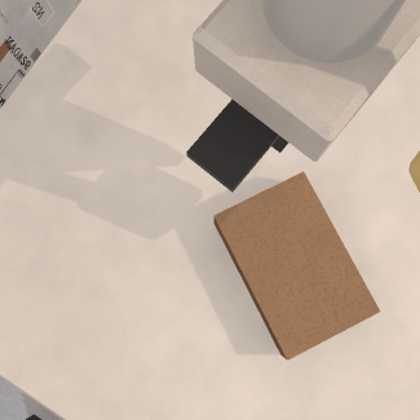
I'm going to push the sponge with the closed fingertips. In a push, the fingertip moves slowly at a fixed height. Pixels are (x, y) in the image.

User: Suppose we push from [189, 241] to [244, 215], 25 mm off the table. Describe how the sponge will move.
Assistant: It slides, and turns clockwise by about 20° (seen from above).
